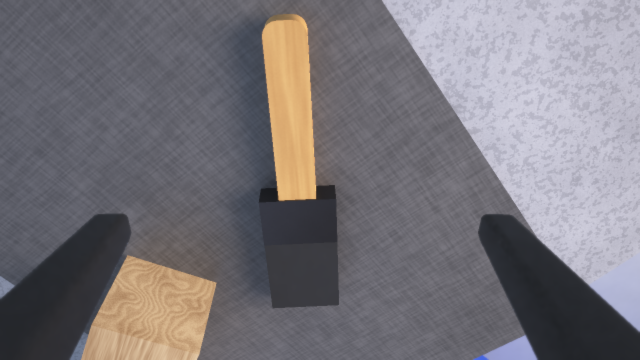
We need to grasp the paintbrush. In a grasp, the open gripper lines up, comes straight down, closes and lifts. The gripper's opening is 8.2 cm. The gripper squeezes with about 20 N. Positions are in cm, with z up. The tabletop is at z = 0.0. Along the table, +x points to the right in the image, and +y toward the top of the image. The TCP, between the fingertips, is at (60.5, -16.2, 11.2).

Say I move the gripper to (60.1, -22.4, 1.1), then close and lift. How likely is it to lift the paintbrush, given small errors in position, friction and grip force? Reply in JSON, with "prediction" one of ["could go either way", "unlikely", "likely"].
{"prediction": "could go either way"}

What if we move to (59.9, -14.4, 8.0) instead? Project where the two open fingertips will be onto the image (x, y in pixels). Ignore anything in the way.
(131, 101) and (431, 104)

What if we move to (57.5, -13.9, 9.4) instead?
(7, 103) and (350, 105)
